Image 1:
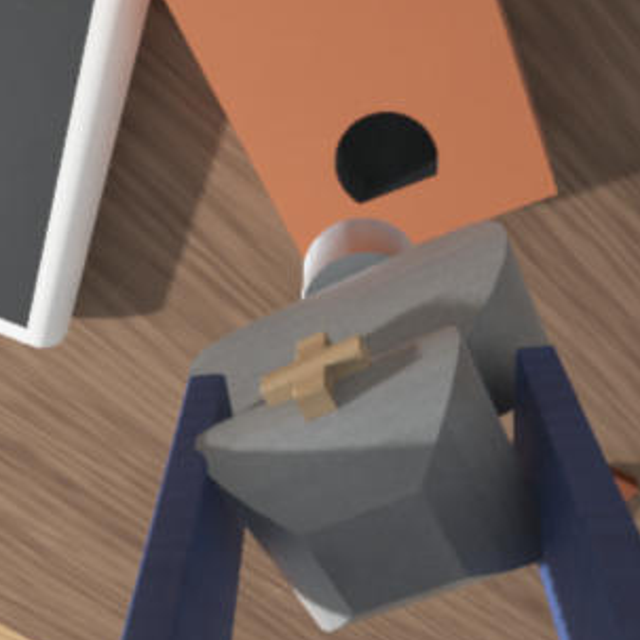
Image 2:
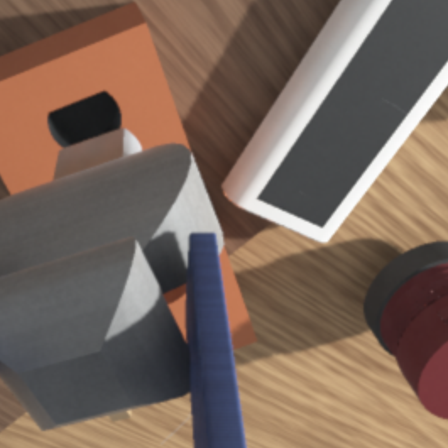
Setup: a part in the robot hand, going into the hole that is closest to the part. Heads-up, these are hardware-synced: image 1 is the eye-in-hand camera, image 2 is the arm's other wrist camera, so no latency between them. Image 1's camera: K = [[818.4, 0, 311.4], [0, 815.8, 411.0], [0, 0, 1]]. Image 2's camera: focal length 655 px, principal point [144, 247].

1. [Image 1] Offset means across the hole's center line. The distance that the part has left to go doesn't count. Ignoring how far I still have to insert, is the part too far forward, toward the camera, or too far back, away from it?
It's too far back.
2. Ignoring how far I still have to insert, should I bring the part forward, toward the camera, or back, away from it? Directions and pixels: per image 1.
I should bring it forward.
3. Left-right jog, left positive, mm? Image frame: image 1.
-1.1 mm
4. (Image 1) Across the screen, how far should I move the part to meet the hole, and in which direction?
1.1 mm to the right
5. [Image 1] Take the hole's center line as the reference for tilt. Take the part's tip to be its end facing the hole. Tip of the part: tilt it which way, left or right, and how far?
6.3° to the right
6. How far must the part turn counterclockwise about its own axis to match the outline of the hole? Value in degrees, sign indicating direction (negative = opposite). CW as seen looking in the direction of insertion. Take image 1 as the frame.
-1.5
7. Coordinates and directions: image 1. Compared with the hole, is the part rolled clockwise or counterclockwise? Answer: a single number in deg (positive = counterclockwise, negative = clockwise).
1.5
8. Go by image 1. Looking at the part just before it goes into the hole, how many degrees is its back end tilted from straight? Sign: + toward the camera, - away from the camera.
+6.1°
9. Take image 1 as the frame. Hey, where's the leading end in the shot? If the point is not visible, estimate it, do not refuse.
[361, 270]
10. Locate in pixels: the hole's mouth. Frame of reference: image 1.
[386, 163]
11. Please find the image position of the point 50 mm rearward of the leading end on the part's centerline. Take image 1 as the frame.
[377, 457]
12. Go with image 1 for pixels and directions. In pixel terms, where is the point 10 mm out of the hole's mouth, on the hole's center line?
[382, 185]
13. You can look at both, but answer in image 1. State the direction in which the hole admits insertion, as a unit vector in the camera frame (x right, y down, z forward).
[0.14, -0.64, 0.76]
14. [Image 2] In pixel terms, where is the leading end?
[101, 157]
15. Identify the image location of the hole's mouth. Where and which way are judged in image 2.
[84, 120]
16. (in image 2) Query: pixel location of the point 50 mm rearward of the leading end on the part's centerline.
[85, 313]
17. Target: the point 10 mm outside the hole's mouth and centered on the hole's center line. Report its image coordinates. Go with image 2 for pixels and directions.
[87, 135]
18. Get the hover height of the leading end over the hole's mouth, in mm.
32.6 mm
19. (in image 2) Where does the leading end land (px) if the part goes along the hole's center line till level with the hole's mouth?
[92, 104]
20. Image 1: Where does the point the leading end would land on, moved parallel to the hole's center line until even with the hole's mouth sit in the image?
[376, 185]
